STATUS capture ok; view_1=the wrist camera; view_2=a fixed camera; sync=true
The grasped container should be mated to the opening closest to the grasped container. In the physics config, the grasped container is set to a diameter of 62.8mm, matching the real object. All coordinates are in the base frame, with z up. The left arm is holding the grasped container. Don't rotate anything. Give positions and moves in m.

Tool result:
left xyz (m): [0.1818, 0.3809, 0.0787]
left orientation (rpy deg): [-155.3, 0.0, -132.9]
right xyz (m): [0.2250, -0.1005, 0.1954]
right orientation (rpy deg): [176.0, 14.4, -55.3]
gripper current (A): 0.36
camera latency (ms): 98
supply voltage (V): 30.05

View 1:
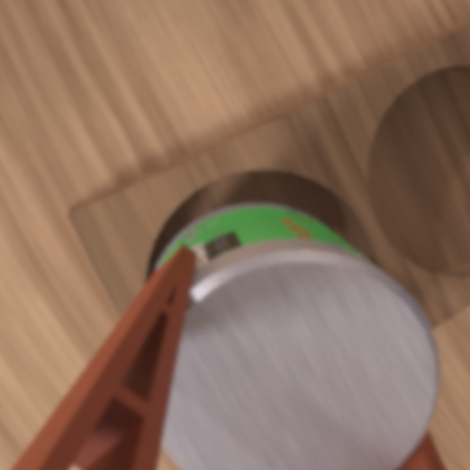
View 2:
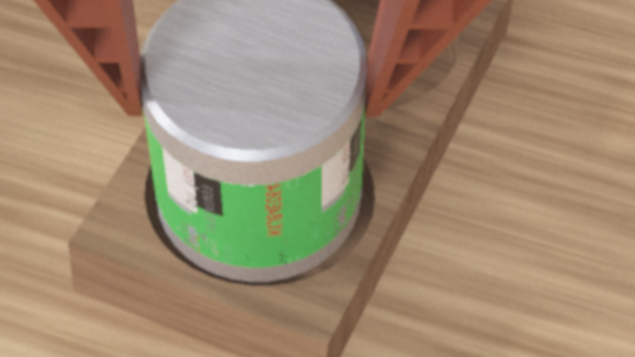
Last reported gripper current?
0.36 A
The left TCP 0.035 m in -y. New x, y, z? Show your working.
Now at [0.1818, 0.3809, 0.0787]
Move by [0.0000, -0.0350, 0.0000]
x: 0.1818 + 0.0000 = 0.1818
y: 0.3809 - 0.0350 = 0.3459
z: 0.0787 + 0.0000 = 0.0787
Final answer: [0.1818, 0.3459, 0.0787]
